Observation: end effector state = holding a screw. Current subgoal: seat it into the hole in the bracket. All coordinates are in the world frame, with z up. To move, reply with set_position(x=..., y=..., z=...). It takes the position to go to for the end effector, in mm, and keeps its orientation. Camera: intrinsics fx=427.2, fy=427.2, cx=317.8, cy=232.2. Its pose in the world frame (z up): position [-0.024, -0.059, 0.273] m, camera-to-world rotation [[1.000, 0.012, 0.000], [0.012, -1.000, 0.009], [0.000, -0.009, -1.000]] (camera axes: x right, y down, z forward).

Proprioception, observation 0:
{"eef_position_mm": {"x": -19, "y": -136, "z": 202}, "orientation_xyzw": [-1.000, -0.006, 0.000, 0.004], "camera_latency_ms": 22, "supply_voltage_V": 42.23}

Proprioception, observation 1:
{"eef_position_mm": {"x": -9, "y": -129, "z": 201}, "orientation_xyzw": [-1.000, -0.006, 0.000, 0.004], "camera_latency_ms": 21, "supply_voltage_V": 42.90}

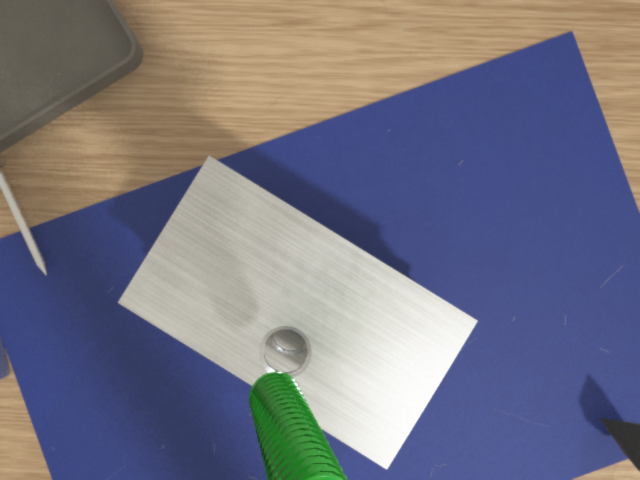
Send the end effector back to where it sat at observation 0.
set_position(x=-19, y=-136, z=202)

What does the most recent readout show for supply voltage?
42.90 V

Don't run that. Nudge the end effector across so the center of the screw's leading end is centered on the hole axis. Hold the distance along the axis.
set_position(x=-8, y=-125, z=201)

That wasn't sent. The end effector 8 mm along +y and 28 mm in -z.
set_position(x=-9, y=-121, z=173)
